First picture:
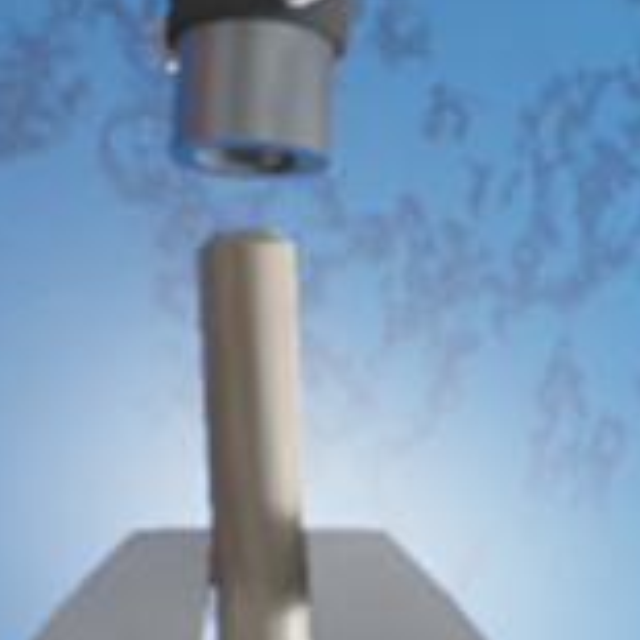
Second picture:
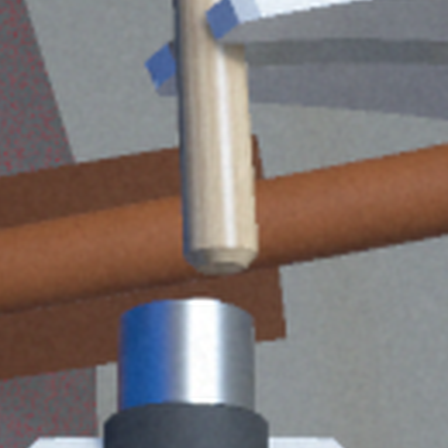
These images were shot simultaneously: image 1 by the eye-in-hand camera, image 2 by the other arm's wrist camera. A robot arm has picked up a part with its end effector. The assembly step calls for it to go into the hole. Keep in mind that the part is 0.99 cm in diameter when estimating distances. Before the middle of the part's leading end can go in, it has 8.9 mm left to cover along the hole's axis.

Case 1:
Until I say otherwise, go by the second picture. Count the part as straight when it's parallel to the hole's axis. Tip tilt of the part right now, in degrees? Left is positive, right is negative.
-2°
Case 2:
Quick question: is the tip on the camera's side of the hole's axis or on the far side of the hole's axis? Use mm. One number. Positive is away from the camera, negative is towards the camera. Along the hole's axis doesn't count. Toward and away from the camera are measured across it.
3.1
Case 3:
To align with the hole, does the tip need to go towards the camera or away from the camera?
towards
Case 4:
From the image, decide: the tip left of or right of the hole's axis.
right
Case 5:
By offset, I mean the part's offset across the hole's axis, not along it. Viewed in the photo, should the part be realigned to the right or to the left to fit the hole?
Left
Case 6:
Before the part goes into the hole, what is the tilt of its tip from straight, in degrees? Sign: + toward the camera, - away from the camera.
-8°
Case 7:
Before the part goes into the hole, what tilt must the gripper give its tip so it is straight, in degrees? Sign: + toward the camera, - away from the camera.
+8°
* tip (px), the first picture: [243, 230]
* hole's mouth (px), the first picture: [249, 160]
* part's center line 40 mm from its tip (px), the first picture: [260, 618]
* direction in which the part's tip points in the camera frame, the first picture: [-0.04, -0.99, -0.12]
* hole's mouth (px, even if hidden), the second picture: [186, 323]
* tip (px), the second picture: [221, 268]
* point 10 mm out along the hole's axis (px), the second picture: [186, 251]
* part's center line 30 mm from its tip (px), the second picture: [210, 64]
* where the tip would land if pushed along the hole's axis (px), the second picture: [221, 331]
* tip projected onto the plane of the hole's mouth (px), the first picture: [248, 146]
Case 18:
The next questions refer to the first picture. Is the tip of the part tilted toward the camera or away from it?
toward
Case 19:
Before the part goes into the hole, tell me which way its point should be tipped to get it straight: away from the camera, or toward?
Away
